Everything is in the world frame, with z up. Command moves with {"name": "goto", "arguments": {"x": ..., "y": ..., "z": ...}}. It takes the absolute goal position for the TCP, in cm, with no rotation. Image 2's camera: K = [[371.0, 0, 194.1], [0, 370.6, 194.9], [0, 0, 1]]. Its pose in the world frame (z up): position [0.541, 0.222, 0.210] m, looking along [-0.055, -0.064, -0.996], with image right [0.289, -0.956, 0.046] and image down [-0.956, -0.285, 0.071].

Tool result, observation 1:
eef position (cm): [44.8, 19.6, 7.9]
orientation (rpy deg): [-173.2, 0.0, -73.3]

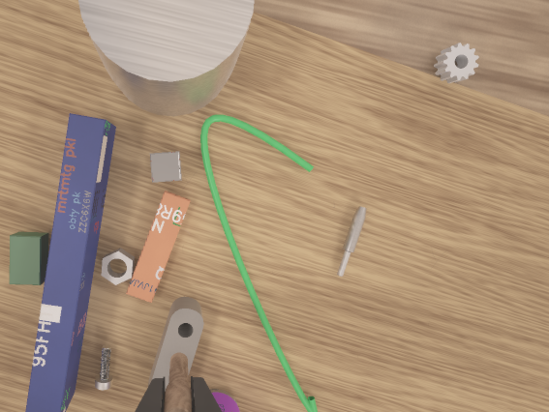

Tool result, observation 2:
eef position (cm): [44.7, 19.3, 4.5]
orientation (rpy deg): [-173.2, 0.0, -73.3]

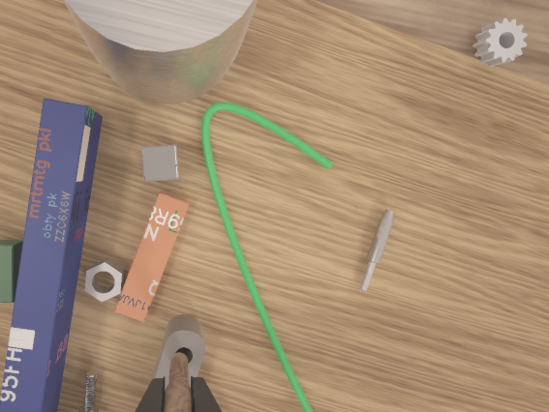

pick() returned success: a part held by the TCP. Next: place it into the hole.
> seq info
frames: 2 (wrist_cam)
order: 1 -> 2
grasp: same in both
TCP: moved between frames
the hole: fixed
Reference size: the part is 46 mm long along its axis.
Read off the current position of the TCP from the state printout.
[44.7, 19.3, 4.5]
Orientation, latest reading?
[-173.2, 0.0, -73.3]
